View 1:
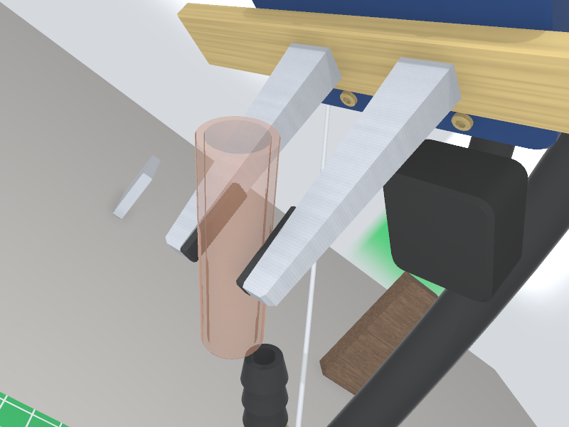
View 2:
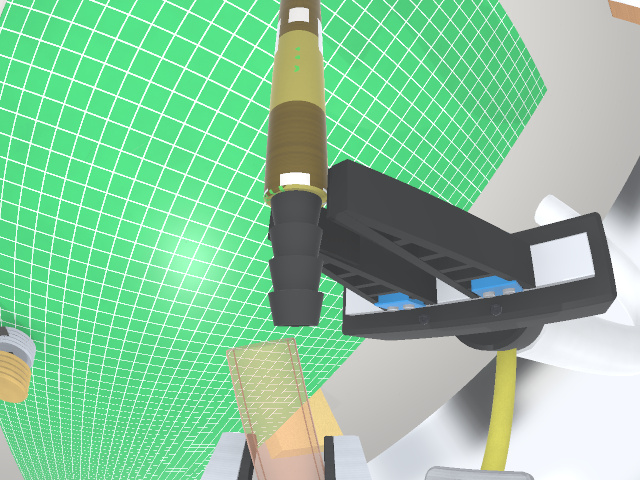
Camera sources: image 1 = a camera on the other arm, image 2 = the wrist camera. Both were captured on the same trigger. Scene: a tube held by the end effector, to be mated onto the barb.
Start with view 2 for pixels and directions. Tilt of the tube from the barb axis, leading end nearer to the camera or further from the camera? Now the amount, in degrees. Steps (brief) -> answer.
If it were straight, the tube would be seen about 90° from end-on
It's seen about 93° from end-on
Its tail end leans 93 - 90 = 3° further from the camera, so its leading end points nearer to the camera
So: 3° nearer

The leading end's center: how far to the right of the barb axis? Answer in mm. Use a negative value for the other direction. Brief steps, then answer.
Leading end at (260, 344), barb at (296, 325)
Gap along the axis ≈ 3.8 mm
Pushed straight on, it lands at (260, 326)
Its miss has a component of 35.8 px to the left
Scale that way ≈ 4.92 px/mm
Offset = 35.8 / 4.92 = 7.3 mm
So: -7.3

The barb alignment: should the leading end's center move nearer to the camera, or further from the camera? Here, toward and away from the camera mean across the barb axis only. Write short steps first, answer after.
View 2: leading end at (260, 344), barb at (296, 325)
View 1: leading end at (232, 333), barb at (263, 356)
Let g be the gap along the axis, d the offset away from view 2's camera, and s the offset to the right in view 2
s ≈ -7.3 mm
In view 2 it looks 3.9 mm out along the axis: 1.0 g + 0.05 d = 3.9
In view 1 it looks -7.2 mm across the axis (right is positive): -0.81 d + 0.59 s = -7.2
Solving: g = 3.7 mm, d = 3.6 mm
So: Nearer

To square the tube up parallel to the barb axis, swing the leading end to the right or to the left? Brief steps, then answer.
Leading end at (260, 344)
30 mm back along its center line: (290, 472)
If it were straight, that would be at (263, 478)
The difference has a component of 27.7 px to the right
At about 4.68 px/mm, that's 27.7 / 4.68 = 5.9 mm
Its tail end leans asin(5.9 / 30) = 11° that way, so its leading end points to the left
So: Right
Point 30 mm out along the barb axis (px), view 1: (261, 243)
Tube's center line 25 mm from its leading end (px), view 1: (234, 254)
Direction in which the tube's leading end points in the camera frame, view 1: [-0.08, 0.79, 0.61]
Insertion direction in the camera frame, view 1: [0.00, 0.89, 0.45]
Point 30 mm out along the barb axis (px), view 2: (298, 469)
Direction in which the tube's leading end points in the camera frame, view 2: [-0.20, -0.96, 0.20]
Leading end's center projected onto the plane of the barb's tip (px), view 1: (233, 346)

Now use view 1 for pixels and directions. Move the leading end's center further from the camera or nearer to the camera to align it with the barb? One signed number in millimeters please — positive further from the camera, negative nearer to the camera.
-4.0

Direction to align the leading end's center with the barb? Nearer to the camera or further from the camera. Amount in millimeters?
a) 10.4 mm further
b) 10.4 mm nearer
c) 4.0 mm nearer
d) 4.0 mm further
c
